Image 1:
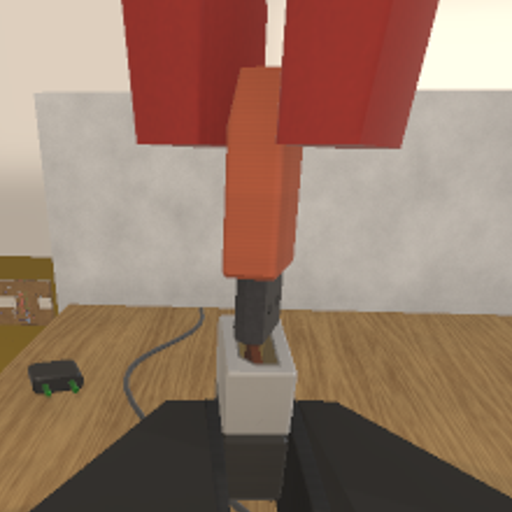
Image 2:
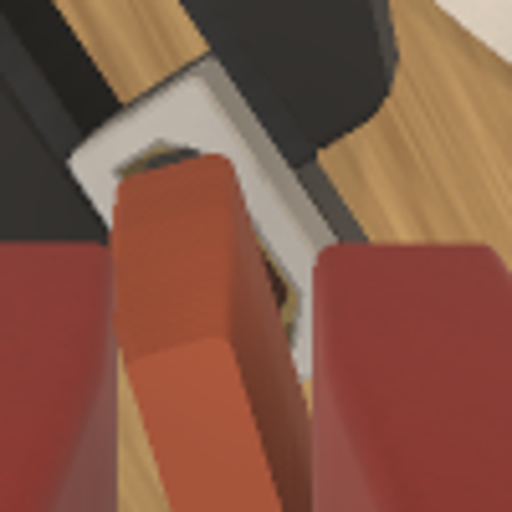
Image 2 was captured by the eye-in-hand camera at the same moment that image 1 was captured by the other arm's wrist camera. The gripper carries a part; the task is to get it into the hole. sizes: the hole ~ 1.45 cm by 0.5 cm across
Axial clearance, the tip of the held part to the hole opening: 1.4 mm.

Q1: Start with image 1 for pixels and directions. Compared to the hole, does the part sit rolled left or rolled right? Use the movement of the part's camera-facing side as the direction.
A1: left
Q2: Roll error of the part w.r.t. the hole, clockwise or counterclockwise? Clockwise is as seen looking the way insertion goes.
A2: clockwise
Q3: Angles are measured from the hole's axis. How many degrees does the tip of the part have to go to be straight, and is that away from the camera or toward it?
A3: 11°, away from the camera
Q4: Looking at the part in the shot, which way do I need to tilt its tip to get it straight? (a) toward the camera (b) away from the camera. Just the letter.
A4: b
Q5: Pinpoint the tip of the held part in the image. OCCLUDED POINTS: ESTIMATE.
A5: (256, 332)
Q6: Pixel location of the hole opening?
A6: (254, 341)
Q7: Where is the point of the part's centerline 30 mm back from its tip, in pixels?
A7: (270, 96)
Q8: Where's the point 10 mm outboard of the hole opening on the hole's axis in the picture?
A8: (260, 275)
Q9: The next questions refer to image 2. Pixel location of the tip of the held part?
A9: (214, 253)
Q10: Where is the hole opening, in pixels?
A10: (218, 249)
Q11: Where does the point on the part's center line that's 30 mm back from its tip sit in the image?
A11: (214, 452)
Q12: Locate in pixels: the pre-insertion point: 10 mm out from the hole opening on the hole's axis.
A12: (200, 280)
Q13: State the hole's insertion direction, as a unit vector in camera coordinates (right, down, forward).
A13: [0.10, -0.06, 0.99]
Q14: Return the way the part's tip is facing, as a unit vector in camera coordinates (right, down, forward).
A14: [0.00, -0.22, 0.98]
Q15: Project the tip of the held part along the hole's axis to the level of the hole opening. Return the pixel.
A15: (216, 249)
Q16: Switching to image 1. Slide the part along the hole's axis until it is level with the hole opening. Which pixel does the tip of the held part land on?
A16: (255, 341)
